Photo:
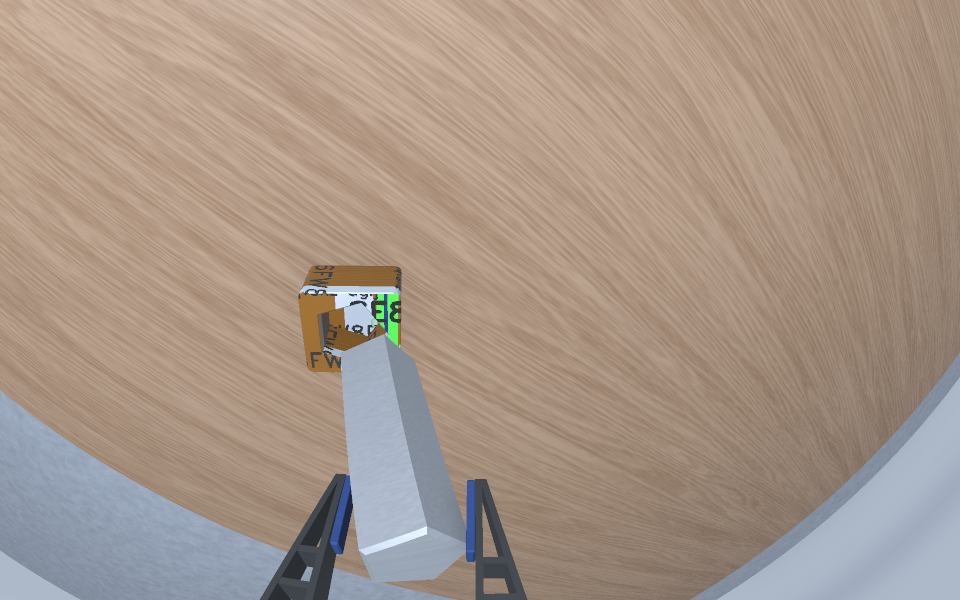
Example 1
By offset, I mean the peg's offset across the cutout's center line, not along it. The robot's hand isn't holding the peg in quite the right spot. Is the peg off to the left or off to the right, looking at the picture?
It's off to the right.
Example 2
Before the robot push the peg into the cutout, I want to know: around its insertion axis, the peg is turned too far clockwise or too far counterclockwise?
Too far counterclockwise
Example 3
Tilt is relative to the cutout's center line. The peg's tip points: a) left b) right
a
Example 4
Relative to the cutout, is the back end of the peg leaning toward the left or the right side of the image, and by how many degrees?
Toward the right side, 8 degrees
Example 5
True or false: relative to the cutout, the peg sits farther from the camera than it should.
True
